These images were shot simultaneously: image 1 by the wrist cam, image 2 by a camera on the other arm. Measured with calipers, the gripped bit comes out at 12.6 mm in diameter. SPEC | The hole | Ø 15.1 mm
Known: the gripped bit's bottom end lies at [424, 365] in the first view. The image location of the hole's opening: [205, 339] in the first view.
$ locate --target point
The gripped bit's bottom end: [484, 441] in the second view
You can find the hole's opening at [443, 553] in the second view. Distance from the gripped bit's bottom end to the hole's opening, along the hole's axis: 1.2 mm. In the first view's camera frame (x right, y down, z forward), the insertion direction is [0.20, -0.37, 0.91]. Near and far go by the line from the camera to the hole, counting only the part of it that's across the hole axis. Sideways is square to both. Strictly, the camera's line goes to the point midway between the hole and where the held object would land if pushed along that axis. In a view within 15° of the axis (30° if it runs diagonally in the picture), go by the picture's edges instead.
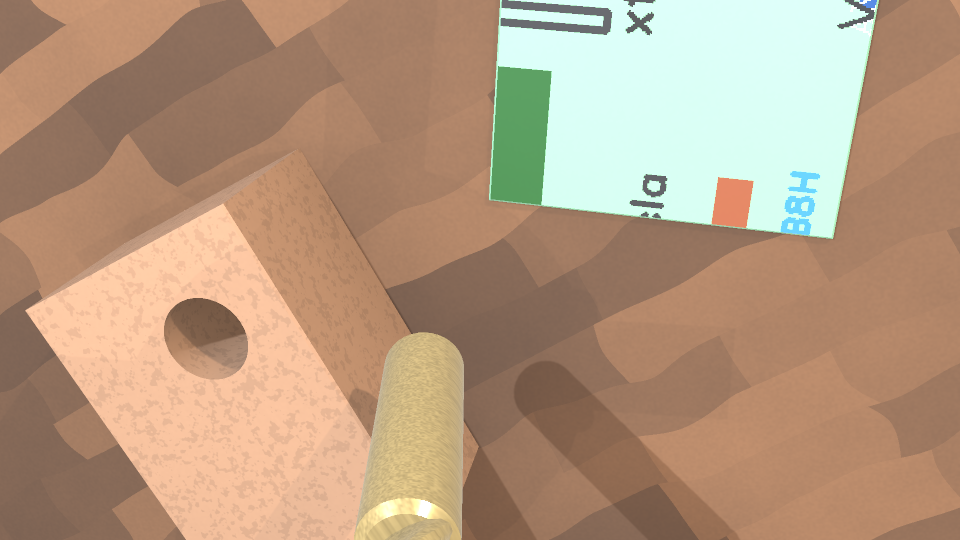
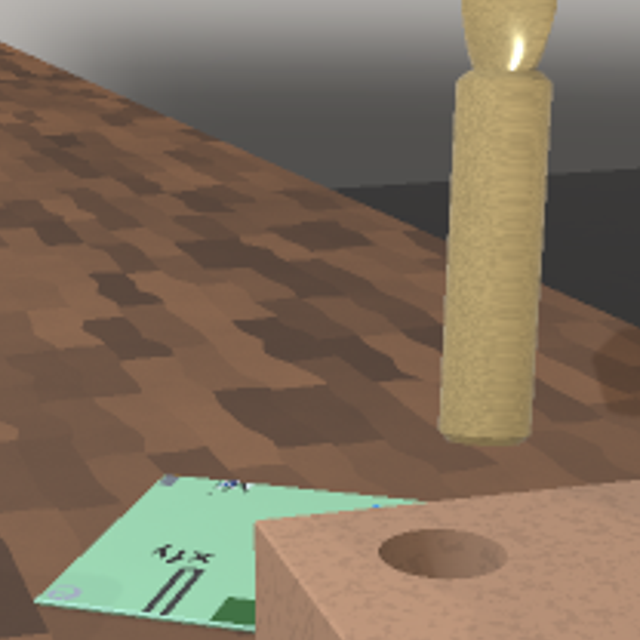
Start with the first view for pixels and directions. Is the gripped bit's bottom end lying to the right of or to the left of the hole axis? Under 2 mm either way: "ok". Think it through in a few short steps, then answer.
Leading end at [424, 365], hole at [205, 339]
Gap along the axis ≈ 1.2 mm
Pushed straight in, it lands at [426, 361]
Its miss has a component of 187.3 px to the right
Scale that way ≈ 6.14 px/mm
Offset = 187.3 / 6.14 = 30.5 mm
Final answer: Right
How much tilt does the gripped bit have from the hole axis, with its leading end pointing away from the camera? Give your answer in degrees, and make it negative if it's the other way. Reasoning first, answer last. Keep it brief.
Leading end at [424, 365]
30 mm back along its center line: [415, 465]
If it were straight, that would be at [369, 466]
The difference has a component of 26.3 px nearer to the camera
At about 6.27 px/mm, that's 26.3 / 6.27 = 4.2 mm
Its rear end leans asin(4.2 / 30) = 8° that way, so its leading end points further from the camera
Final answer: 8
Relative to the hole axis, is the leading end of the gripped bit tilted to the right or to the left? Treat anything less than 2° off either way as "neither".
Left
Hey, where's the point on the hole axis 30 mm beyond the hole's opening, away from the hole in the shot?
[112, 430]
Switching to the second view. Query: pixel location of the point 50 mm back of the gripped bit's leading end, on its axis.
[505, 62]
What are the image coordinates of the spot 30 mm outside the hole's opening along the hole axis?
[455, 300]
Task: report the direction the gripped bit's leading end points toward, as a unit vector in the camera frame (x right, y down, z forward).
[-0.03, 0.98, 0.20]
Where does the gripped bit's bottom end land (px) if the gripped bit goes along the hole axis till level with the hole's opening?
[483, 449]
